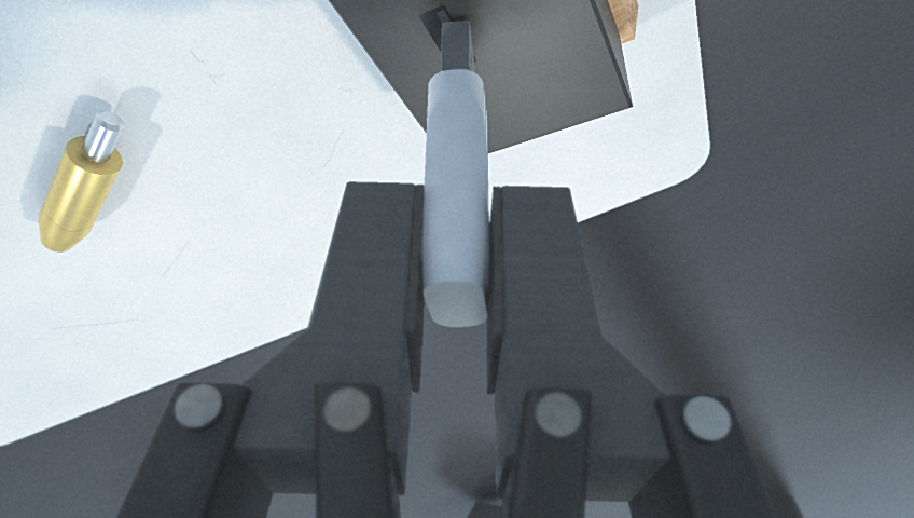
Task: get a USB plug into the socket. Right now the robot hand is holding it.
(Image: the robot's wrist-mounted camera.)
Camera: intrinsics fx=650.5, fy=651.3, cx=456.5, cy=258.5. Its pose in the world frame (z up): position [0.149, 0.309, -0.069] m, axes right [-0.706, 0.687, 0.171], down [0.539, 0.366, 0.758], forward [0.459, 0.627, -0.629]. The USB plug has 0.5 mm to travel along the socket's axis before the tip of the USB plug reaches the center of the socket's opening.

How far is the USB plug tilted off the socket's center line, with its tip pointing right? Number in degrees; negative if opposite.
-1
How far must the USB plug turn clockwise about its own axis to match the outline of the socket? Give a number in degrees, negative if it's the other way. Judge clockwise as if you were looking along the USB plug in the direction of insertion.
-20
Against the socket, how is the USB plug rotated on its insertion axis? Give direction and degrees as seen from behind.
Clockwise 20°
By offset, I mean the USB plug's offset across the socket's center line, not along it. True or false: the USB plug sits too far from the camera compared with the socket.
True
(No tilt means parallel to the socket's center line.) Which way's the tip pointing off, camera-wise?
Toward the camera.
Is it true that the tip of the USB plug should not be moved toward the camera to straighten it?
Yes
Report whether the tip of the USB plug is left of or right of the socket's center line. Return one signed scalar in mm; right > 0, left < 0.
+2
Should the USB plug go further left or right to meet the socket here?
left
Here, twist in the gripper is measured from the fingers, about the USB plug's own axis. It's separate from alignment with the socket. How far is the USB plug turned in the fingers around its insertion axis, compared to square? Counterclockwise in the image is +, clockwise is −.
7°
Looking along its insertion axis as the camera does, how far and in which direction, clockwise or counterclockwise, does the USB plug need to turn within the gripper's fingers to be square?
It needs to turn 7° clockwise in the fingers.
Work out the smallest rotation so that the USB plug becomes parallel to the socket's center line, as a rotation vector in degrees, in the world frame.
[3, -2, -1]
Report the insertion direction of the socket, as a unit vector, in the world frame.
[-0.20, 0.06, -0.98]
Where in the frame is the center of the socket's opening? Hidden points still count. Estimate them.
[448, 39]
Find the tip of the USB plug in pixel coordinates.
[459, 49]
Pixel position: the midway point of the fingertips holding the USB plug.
[457, 224]
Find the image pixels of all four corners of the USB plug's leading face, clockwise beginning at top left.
[441, 21], [469, 19], [476, 75], [450, 77]
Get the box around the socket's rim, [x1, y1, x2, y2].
[418, 4, 477, 70]
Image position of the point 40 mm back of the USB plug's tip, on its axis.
[457, 253]
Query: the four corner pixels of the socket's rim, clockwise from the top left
[418, 15], [444, 4], [477, 61], [452, 70]
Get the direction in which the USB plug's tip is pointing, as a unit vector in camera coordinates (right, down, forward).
[0.01, -0.86, 0.51]
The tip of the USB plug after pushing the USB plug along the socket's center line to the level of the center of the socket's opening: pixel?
[459, 47]
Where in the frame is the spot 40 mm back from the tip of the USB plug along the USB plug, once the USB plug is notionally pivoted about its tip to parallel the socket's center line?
[454, 243]
